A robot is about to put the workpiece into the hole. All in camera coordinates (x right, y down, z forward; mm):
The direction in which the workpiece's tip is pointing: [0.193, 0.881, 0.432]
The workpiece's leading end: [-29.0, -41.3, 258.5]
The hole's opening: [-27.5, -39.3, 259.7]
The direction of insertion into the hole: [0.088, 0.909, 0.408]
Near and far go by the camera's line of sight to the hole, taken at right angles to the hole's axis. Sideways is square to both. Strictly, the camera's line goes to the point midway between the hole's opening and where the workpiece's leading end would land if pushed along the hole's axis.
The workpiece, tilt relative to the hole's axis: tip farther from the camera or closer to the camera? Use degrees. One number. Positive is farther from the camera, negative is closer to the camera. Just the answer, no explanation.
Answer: 1
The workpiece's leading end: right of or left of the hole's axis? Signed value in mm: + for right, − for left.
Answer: -1.3
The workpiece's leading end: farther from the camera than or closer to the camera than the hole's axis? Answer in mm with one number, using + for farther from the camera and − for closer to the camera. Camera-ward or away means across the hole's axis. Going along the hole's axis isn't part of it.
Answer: -0.1
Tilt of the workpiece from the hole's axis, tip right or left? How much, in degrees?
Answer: 6 degrees right
